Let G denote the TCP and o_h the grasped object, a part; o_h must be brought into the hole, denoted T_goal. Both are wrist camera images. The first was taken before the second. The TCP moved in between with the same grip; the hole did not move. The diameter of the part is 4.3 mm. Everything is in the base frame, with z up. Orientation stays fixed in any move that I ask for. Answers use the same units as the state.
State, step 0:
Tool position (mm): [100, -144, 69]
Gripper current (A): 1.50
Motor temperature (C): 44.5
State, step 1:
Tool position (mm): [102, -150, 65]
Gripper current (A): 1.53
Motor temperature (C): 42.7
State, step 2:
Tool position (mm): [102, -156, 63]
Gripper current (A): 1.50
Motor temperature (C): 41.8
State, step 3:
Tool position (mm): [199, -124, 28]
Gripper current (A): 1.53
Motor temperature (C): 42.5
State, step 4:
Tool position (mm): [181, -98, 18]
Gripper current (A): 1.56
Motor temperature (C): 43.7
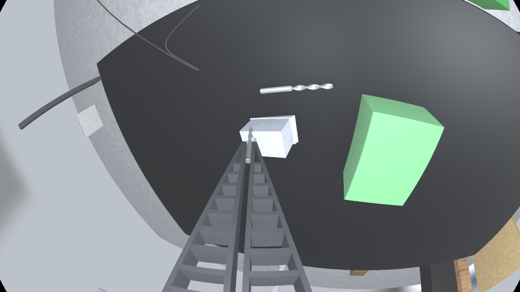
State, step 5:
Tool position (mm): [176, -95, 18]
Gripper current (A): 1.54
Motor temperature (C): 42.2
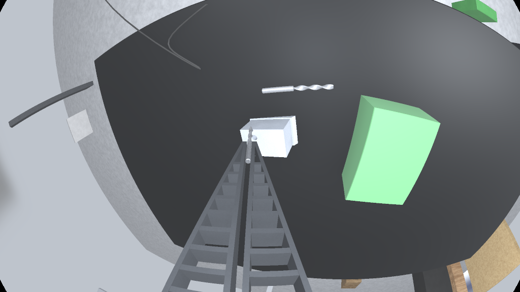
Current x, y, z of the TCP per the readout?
[176, -95, 18]
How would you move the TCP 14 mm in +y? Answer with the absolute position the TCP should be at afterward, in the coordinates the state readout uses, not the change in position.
[176, -81, 18]
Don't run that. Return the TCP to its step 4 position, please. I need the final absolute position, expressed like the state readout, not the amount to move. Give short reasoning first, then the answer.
Now at [176, -95, 18]
Move by [5, -3, 0]
x: 176 + 5 = 181
y: -95 - 3 = -98
z: 18 + 0 = 18
Answer: [181, -98, 18]
